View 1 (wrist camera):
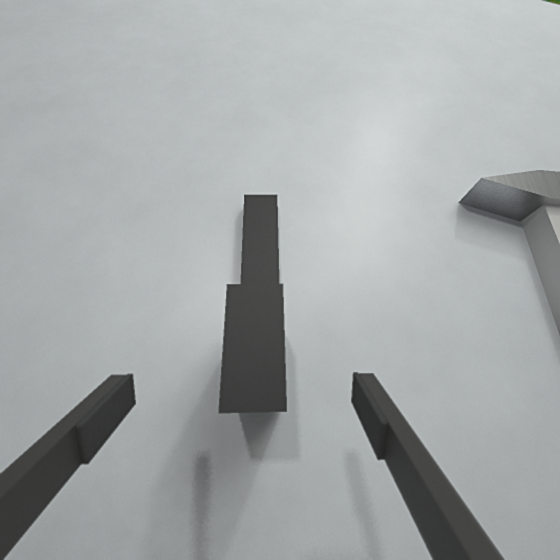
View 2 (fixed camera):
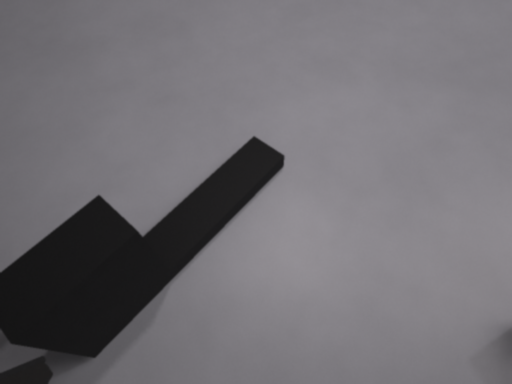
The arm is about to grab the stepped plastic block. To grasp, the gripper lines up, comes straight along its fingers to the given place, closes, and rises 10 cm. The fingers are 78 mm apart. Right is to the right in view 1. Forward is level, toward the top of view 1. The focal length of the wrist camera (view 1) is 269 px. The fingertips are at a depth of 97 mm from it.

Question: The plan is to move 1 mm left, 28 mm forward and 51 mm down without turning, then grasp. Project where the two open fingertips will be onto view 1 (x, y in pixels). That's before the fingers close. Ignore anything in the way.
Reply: (185, 339) and (320, 339)

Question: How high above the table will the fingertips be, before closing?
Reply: 33 mm

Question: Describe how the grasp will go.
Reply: It's held firmly, and lifts cleanly.

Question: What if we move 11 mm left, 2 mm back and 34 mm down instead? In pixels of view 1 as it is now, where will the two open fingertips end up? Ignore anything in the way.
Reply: (143, 397) and (309, 395)

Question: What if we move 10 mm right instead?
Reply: (164, 388) and (379, 386)

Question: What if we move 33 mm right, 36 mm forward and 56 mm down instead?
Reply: (246, 328) and (373, 328)

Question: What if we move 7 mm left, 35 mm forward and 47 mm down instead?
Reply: (174, 326) and (310, 326)

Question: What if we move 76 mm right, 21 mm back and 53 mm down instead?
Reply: (325, 437) and (474, 435)

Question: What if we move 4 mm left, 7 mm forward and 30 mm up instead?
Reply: (73, 352) and (363, 351)

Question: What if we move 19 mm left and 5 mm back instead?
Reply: (77, 403) and (300, 401)

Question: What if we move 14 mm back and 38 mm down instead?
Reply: (166, 424) and (333, 422)
